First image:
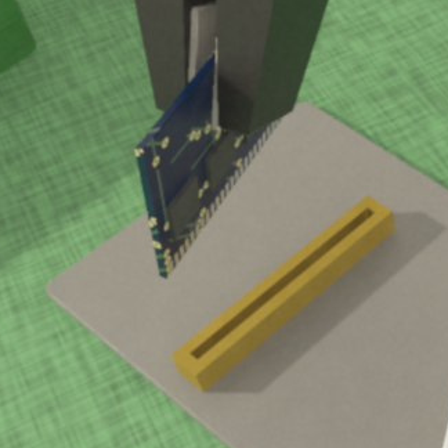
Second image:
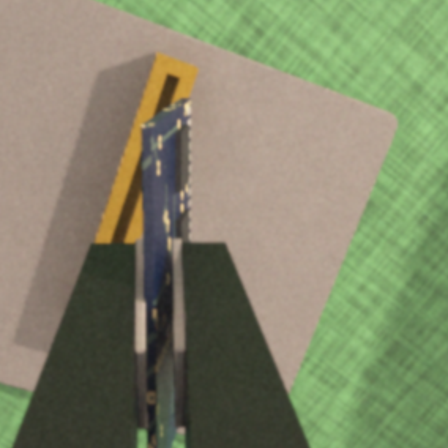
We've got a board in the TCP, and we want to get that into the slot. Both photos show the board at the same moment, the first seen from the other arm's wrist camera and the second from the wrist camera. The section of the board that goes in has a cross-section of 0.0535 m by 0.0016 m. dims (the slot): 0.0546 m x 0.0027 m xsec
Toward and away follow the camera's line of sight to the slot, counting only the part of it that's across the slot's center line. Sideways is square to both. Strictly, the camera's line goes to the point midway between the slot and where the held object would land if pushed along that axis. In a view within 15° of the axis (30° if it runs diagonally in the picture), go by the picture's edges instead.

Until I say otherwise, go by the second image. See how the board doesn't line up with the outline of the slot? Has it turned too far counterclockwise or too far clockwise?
counterclockwise

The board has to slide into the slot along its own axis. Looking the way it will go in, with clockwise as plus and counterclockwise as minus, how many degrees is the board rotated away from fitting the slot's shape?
-20°

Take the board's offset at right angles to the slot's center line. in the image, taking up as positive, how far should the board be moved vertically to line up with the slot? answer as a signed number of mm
+3 mm

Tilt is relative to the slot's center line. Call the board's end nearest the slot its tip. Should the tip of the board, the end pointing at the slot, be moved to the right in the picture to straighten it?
No

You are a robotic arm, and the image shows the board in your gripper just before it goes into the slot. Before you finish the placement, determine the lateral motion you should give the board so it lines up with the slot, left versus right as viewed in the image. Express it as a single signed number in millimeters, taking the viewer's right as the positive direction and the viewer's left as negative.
-10 mm

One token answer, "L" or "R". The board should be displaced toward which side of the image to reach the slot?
L
